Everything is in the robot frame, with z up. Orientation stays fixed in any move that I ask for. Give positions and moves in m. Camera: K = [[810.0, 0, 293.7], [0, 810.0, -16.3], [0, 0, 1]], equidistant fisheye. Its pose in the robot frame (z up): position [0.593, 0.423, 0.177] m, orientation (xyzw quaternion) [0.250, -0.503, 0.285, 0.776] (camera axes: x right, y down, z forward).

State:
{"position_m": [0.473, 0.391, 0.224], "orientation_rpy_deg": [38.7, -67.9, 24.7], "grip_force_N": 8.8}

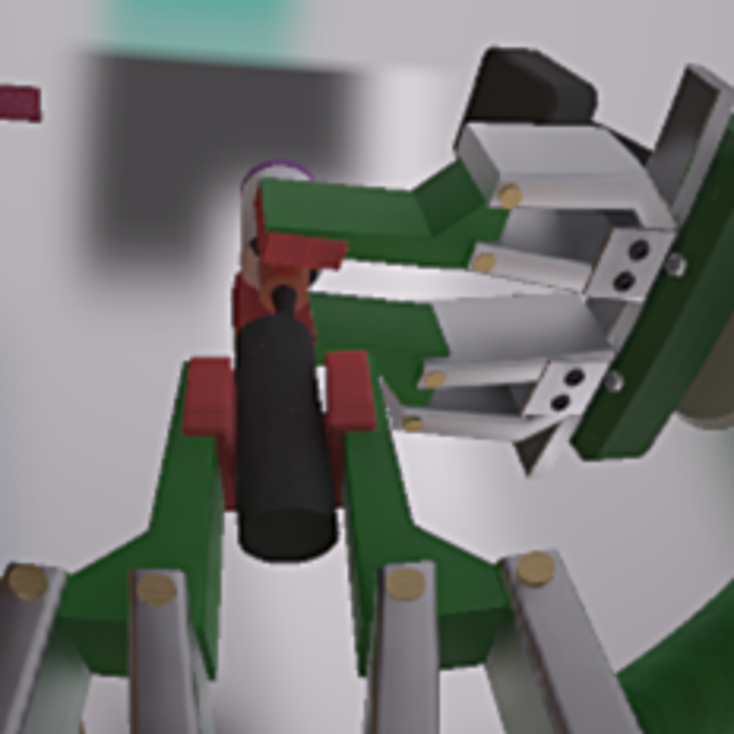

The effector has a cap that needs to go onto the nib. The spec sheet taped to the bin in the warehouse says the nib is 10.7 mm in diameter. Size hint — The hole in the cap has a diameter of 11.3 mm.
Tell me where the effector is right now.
[0.473, 0.391, 0.224]
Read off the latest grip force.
8.8 N
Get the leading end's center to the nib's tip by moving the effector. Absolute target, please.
[0.464, 0.383, 0.231]
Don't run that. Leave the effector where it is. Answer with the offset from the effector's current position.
[0.000, 0.000, 0.000]
